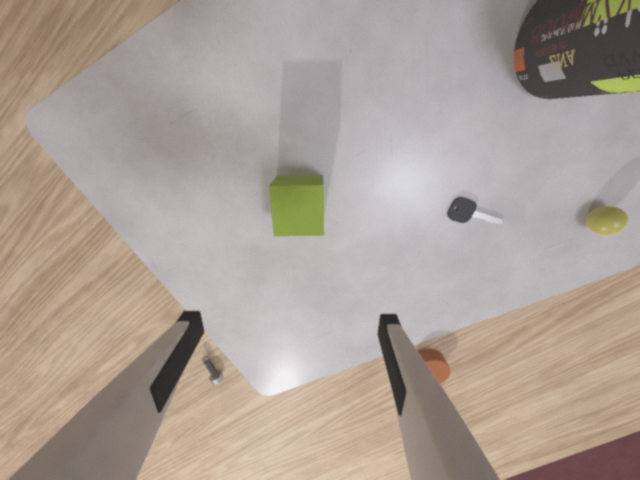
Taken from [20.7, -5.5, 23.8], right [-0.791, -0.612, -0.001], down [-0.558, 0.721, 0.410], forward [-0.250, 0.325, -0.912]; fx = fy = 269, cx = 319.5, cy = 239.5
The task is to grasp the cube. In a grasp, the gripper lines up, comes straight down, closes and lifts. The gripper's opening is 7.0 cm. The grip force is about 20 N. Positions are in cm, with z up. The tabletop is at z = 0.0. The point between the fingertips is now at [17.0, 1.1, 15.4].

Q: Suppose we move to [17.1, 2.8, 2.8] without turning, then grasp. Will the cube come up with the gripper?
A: Yes.

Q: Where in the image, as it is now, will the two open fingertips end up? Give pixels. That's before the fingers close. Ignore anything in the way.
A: [251, 231] and [334, 232]

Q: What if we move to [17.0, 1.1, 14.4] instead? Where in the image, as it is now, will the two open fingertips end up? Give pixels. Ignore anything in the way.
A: [213, 307] and [375, 309]

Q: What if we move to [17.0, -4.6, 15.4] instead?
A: [285, 212] and [496, 216]
